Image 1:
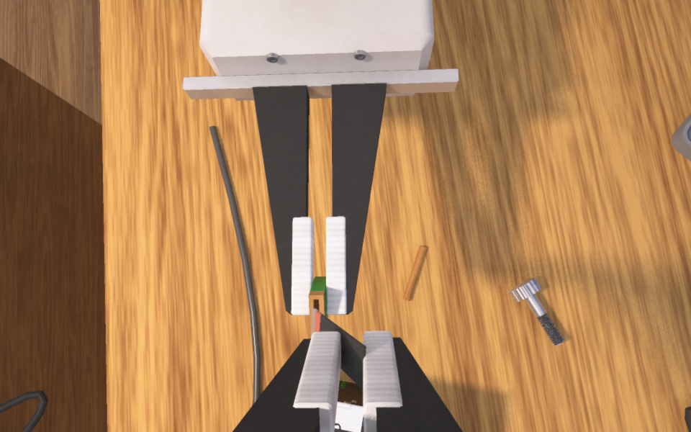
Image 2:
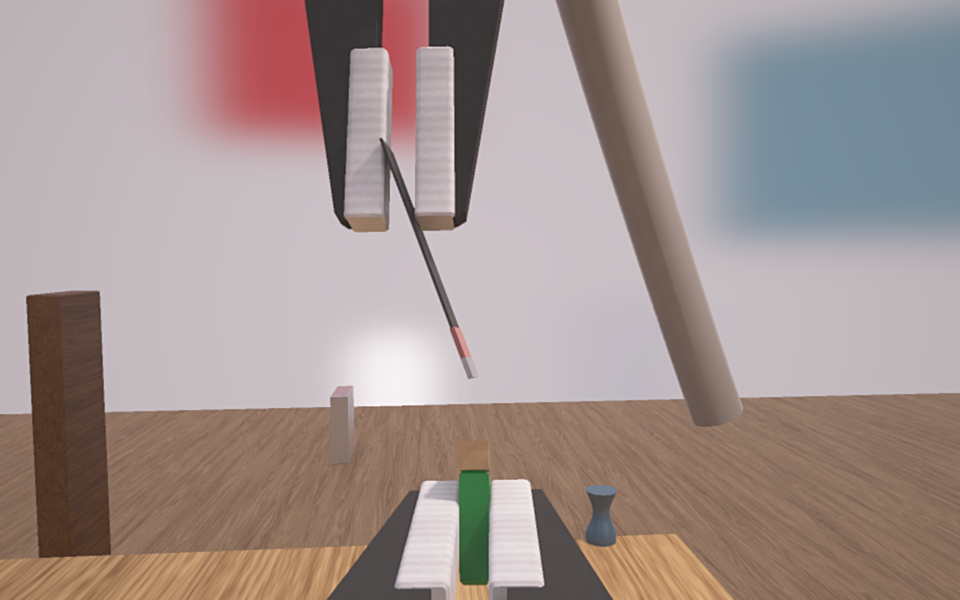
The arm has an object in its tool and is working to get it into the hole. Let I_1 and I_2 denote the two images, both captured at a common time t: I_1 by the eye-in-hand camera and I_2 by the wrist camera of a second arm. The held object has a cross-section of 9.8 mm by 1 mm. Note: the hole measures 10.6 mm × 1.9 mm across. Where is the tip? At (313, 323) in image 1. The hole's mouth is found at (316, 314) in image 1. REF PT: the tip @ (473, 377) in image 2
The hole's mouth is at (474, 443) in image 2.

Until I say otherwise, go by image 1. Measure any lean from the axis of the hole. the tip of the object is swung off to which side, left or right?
left
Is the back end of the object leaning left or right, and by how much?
Right, 17°
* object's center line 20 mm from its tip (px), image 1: (329, 337)
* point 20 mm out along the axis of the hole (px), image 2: (473, 339)
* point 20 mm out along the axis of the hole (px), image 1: (310, 337)
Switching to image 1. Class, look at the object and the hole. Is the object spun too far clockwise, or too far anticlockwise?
clockwise
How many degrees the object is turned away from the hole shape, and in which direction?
6° clockwise
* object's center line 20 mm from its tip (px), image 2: (437, 280)
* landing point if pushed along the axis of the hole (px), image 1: (316, 310)
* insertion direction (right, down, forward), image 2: [0.01, 0.96, -0.28]
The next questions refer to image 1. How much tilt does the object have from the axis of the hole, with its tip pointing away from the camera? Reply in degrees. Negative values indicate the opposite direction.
14
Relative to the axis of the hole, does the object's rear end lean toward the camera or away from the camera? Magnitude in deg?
toward, 14°
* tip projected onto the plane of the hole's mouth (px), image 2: (474, 442)
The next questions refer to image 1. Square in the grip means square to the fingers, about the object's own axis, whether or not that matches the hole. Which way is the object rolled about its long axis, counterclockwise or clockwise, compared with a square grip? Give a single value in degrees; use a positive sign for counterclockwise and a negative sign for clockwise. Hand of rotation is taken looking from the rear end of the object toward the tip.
-5
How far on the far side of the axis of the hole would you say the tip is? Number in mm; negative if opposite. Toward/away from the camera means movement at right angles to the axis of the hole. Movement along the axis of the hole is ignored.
-1
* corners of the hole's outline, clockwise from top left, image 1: (313, 299), (318, 299), (319, 328), (314, 328)
